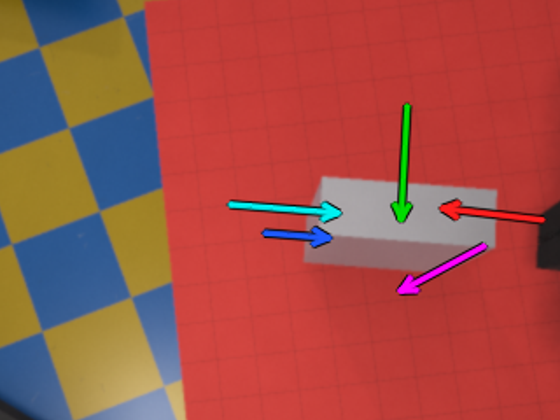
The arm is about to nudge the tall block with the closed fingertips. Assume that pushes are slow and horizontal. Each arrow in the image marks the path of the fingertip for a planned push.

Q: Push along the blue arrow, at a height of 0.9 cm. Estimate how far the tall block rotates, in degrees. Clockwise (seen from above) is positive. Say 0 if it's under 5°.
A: 0
